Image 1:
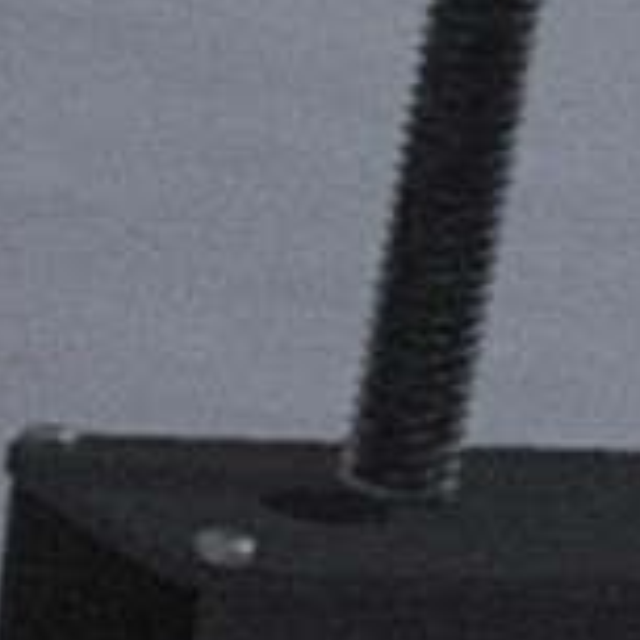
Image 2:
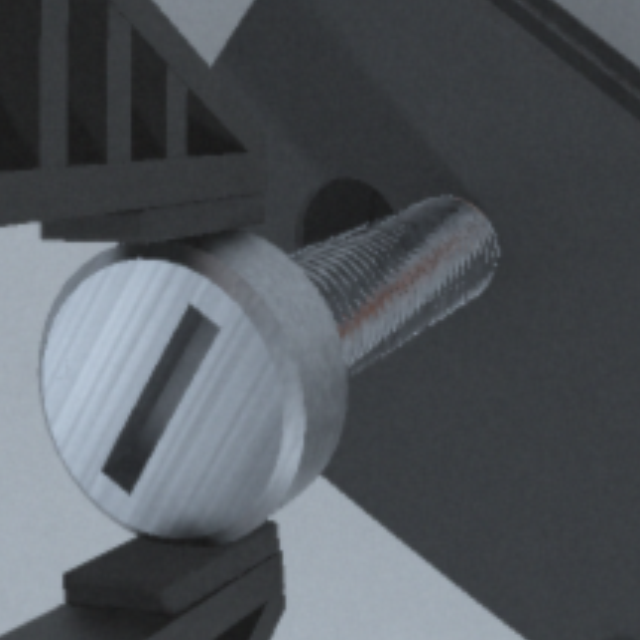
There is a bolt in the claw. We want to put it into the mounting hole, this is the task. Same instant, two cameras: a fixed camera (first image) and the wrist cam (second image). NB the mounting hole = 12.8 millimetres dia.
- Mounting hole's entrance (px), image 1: [326, 508]
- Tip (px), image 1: [396, 489]
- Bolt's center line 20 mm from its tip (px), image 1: [432, 289]
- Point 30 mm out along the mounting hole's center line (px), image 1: [367, 197]
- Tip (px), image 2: [449, 248]
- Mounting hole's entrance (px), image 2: [346, 236]
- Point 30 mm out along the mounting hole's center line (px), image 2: [225, 270]
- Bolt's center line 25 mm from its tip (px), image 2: [364, 292]
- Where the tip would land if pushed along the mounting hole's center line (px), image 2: [451, 248]
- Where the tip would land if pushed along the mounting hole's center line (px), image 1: [395, 493]

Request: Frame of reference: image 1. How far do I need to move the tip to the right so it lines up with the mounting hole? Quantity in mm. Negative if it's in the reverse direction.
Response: -6

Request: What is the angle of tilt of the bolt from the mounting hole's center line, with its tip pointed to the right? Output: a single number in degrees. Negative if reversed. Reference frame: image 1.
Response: -3

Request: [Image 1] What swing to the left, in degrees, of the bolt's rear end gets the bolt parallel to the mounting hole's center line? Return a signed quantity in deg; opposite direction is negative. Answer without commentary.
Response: 3

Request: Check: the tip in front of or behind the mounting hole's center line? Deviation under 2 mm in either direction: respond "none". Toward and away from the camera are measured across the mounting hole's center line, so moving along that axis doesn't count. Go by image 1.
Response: Behind

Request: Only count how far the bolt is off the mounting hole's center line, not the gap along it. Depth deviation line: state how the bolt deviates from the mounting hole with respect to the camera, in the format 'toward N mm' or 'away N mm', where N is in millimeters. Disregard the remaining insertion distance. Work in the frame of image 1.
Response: away 11 mm
